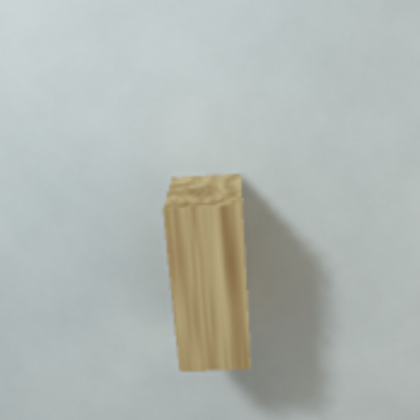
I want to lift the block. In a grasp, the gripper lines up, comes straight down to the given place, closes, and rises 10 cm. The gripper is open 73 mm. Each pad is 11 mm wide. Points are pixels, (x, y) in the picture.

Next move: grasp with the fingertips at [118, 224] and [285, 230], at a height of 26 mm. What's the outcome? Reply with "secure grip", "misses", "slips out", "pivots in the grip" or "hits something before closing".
secure grip
